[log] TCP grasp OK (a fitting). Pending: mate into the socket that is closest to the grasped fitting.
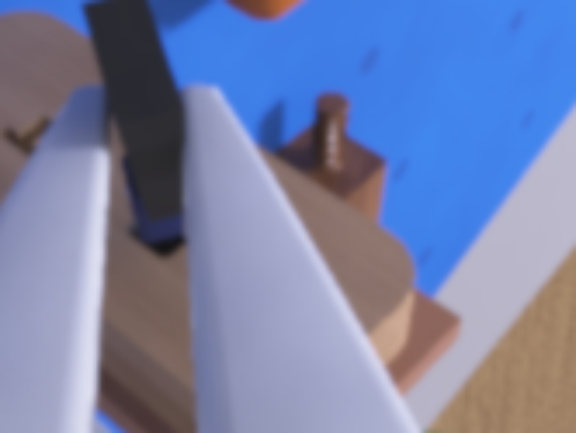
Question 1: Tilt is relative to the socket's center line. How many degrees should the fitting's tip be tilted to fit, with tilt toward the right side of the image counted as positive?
-6.1°
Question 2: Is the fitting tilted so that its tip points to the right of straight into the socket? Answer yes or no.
yes
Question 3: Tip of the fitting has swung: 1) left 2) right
2
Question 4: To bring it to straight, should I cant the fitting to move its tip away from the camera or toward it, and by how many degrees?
Tip toward the camera, 6.2°
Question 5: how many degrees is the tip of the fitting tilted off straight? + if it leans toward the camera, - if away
-6.2°
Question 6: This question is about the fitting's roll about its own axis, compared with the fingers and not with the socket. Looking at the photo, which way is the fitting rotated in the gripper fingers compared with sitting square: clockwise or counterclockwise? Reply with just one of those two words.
counterclockwise
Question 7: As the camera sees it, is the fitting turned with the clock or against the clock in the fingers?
against
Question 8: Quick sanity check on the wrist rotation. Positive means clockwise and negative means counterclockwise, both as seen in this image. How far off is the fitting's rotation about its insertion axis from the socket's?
32.5°
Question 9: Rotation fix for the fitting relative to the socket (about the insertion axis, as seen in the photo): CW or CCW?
CCW
